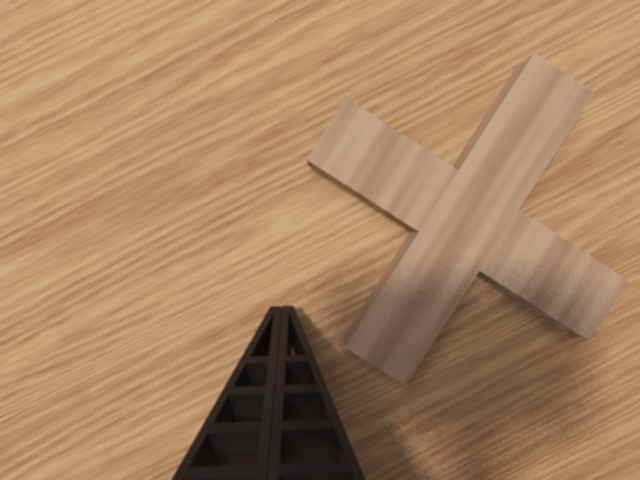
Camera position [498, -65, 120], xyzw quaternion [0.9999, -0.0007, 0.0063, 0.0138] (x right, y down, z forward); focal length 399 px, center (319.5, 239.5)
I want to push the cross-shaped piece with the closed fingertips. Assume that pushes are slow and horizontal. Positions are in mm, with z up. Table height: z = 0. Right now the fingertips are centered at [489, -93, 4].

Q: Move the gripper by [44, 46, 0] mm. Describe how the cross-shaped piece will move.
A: It slides, and turns clockwise by about 20° (seen from above).

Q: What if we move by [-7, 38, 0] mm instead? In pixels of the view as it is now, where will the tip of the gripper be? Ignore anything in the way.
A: [260, 193]
